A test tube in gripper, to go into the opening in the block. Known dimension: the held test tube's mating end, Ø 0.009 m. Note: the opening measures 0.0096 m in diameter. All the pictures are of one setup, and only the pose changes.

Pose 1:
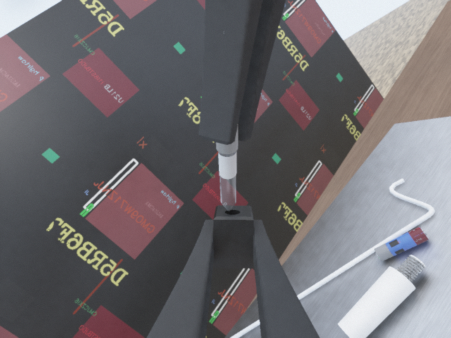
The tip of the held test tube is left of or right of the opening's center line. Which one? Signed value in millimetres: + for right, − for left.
-2
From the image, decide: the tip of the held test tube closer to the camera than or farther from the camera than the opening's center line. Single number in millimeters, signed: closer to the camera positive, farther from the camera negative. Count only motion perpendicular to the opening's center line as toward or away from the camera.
1
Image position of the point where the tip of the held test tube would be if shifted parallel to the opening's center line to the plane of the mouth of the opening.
[228, 212]
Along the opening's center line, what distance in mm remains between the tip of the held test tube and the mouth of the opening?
2 mm

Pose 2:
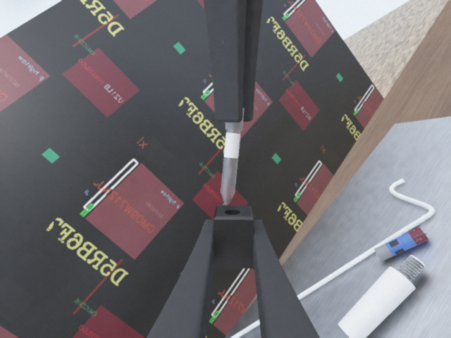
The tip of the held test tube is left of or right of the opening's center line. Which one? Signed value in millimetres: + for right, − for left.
-4
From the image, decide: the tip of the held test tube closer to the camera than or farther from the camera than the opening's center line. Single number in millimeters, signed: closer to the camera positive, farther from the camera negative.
-10
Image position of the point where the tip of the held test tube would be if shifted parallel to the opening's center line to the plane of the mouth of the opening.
[226, 207]
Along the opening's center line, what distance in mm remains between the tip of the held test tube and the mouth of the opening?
2 mm

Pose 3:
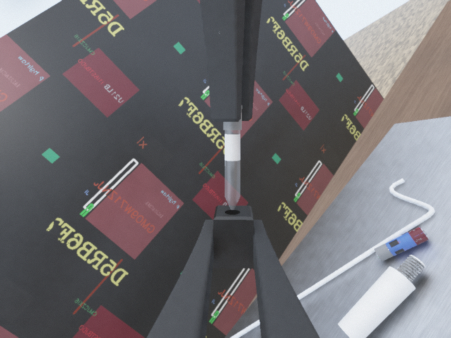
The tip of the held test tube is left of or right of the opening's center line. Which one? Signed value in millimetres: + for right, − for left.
0
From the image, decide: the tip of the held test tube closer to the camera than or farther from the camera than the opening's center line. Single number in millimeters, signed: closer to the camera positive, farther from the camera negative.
0
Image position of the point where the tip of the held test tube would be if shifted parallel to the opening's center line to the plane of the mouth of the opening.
[232, 212]
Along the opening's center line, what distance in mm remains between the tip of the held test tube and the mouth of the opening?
2 mm

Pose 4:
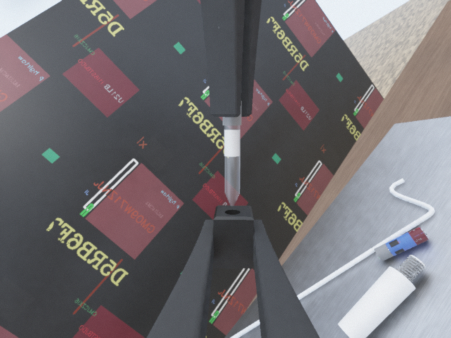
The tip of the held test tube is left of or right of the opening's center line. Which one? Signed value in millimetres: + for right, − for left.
0
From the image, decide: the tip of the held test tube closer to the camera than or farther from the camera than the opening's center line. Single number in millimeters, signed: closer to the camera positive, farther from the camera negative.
0
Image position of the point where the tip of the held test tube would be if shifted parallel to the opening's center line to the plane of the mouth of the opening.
[232, 212]
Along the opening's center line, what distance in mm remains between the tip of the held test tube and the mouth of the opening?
4 mm

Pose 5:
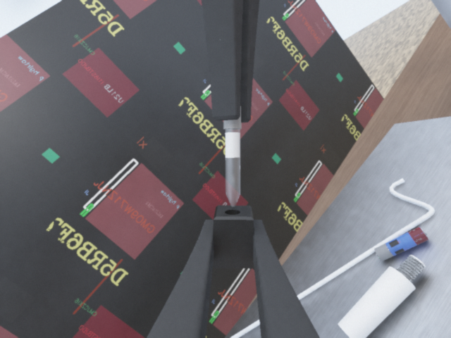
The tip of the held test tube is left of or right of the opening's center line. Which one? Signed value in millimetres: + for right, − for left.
1
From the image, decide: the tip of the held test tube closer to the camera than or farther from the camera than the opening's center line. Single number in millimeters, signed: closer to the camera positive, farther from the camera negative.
-4
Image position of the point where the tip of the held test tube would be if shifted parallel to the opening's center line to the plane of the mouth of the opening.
[233, 209]
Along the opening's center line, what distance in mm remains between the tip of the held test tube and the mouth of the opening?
2 mm

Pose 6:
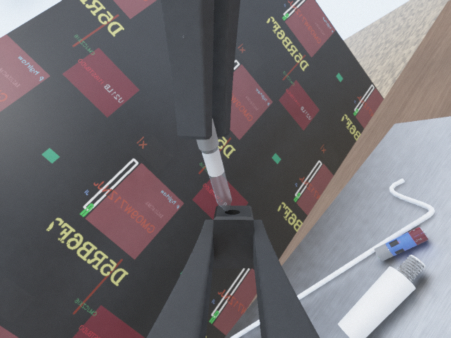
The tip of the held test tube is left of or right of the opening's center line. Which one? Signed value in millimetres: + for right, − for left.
-3
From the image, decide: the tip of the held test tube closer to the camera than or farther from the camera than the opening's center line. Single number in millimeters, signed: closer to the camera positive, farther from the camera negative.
-2
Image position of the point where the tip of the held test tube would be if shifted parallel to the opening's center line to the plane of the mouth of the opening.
[227, 211]
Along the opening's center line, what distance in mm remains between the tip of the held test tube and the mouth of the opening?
1 mm

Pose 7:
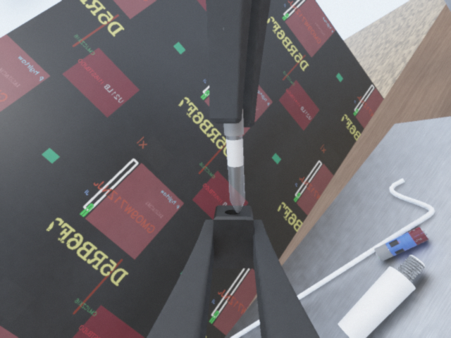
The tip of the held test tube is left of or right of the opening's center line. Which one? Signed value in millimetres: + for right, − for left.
3
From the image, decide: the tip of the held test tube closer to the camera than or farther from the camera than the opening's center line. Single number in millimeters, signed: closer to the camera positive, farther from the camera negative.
2
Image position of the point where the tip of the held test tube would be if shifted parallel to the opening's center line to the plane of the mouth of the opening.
[238, 213]
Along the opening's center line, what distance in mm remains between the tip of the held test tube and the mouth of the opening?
1 mm

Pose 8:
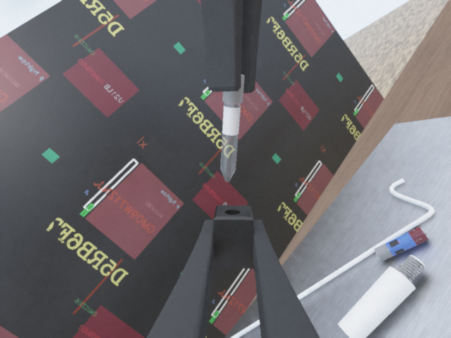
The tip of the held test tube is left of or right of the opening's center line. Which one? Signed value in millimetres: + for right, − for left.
-3
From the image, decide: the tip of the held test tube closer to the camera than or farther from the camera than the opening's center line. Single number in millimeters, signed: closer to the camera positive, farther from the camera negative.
-2
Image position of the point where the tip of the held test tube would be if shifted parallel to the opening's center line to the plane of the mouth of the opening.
[227, 211]
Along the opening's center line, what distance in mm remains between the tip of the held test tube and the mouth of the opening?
19 mm
